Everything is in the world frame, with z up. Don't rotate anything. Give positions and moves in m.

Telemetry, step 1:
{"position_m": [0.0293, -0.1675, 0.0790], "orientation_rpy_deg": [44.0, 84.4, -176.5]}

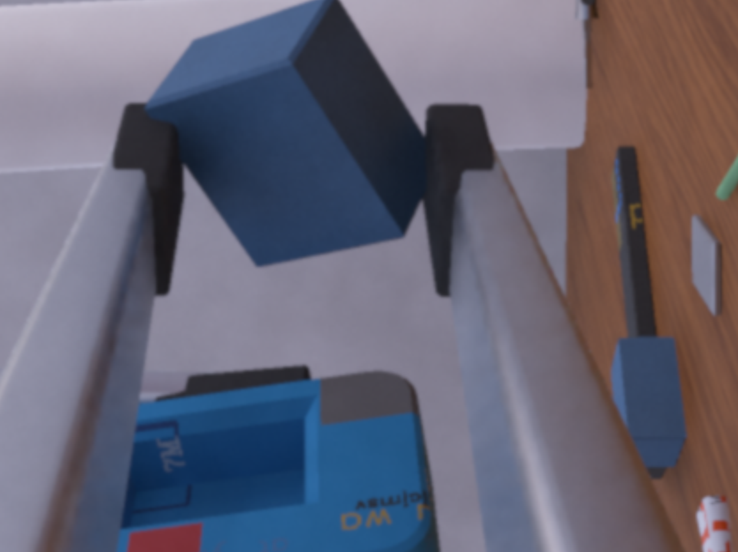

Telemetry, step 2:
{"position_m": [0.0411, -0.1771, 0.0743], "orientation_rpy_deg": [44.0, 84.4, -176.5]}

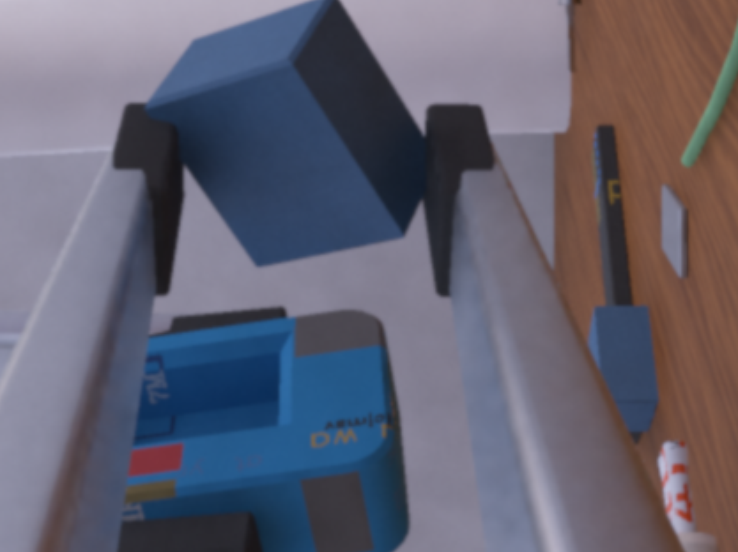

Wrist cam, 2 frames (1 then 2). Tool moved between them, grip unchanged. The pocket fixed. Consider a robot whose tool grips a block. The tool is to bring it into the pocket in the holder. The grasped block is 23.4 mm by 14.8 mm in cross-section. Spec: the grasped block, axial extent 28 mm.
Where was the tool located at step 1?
[0.0293, -0.1675, 0.0790]

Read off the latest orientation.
[44.0, 84.4, -176.5]
